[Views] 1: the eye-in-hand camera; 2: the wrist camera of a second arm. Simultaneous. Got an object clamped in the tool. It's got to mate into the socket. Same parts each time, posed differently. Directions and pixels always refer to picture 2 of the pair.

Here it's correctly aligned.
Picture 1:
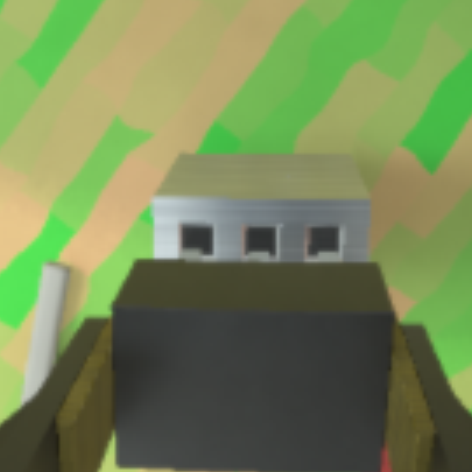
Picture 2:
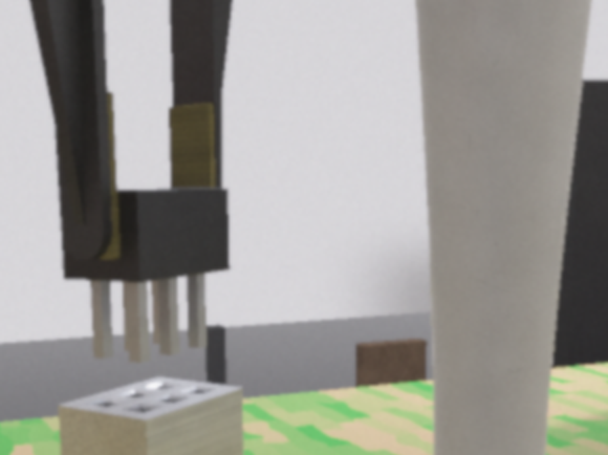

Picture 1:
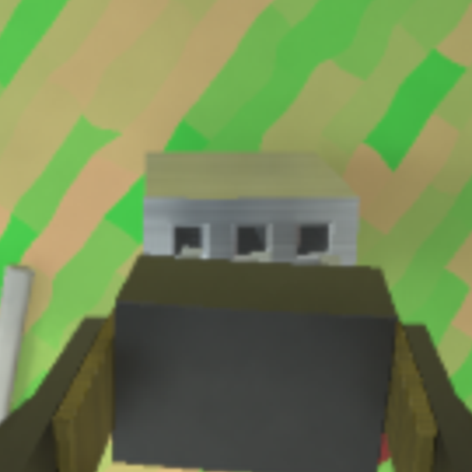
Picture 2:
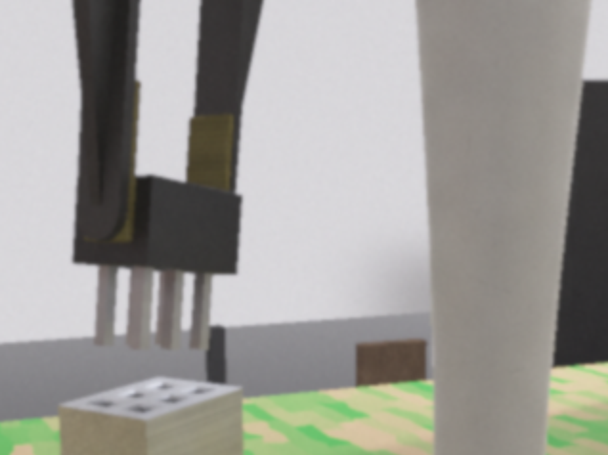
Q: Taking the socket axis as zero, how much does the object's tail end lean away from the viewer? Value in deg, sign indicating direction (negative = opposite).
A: +6.2
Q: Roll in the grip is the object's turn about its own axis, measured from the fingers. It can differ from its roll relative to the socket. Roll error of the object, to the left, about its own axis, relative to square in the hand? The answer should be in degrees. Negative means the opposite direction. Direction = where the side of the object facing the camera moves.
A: +2.3
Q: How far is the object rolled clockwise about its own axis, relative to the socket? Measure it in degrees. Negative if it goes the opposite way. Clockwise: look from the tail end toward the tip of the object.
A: +1.4
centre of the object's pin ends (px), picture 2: (152, 347)
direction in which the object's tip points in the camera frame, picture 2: [-0.06, 1.00, 0.05]

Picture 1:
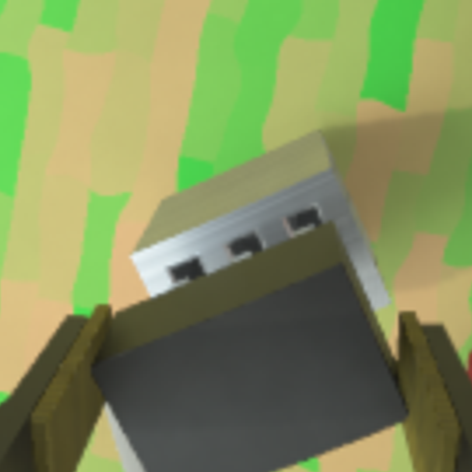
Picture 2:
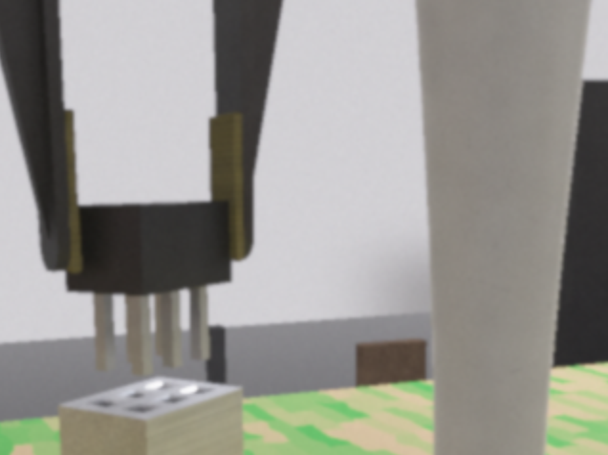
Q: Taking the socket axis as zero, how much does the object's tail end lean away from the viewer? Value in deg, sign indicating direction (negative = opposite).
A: 0.0
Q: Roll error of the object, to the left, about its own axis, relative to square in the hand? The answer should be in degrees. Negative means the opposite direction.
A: -25.4
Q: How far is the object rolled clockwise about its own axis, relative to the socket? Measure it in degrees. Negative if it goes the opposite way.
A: 0.0
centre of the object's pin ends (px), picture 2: (154, 364)
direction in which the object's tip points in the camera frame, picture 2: [0.03, 0.99, 0.16]
